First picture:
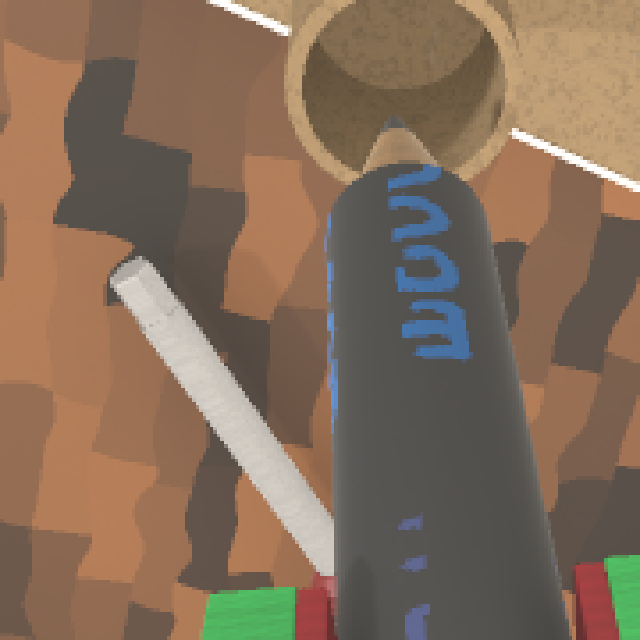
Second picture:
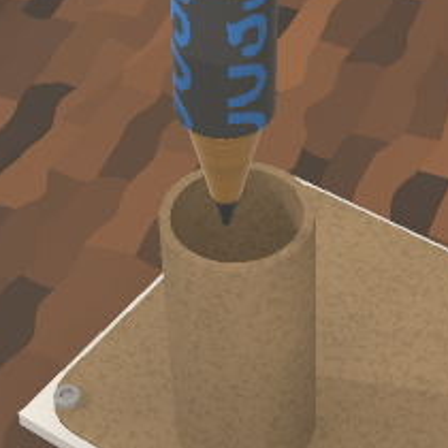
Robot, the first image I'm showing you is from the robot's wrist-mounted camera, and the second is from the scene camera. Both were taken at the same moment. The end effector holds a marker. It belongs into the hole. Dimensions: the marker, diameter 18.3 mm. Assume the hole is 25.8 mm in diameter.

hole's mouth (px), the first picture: [404, 90]
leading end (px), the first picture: [394, 122]
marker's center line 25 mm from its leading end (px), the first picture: [405, 218]
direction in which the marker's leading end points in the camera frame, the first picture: [-0.07, -0.65, 0.75]
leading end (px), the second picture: [226, 221]
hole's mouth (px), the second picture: [237, 214]
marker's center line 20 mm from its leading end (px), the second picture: [225, 143]
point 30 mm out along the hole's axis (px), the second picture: [231, 95]
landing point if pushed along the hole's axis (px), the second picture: [226, 226]
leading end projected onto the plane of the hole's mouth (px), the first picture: [393, 117]
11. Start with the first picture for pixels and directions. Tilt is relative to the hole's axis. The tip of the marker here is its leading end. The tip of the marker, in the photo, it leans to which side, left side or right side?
left
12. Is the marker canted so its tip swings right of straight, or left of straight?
Left
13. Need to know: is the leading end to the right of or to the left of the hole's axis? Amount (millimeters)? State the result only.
left, 1.5 mm
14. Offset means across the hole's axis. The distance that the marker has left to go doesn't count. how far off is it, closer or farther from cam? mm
farther, 3.6 mm
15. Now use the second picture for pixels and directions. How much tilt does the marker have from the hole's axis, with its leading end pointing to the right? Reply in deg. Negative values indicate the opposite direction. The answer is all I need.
-1.7
